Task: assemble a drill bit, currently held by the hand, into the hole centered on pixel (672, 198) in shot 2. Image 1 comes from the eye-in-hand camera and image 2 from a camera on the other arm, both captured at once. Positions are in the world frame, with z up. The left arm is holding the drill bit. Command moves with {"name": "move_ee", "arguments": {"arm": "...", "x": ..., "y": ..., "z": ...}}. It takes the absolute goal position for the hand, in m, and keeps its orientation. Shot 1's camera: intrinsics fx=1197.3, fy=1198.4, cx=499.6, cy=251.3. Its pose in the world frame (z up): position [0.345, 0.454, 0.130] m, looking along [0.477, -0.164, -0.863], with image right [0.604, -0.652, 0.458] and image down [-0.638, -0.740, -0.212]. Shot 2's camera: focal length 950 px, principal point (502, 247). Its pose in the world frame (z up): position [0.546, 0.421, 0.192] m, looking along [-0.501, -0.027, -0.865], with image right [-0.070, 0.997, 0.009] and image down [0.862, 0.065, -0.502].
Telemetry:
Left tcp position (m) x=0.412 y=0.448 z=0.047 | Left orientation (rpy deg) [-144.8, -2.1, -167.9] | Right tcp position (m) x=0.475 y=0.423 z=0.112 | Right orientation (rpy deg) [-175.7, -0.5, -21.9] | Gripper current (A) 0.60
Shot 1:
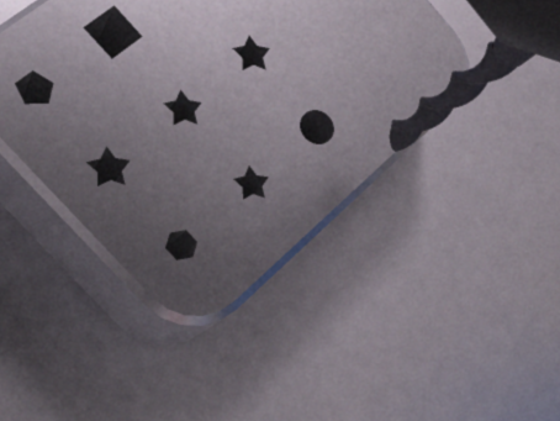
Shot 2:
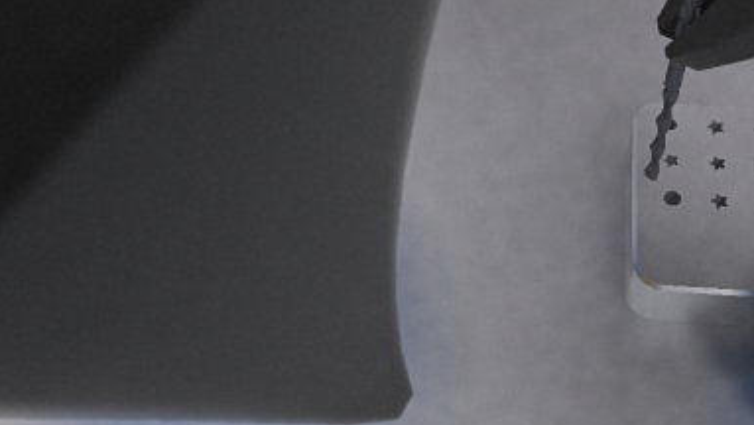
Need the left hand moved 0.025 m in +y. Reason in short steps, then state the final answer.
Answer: Now at x=0.412 y=0.448 z=0.047
Move by x=0.000 y=0.025 z=0.000
x: 0.412 + 0.000 = 0.412
y: 0.448 + 0.025 = 0.473
z: 0.047 + 0.000 = 0.047
Final answer: {"name": "move_ee", "arguments": {"arm": "left", "x": 0.412, "y": 0.473, "z": 0.047}}
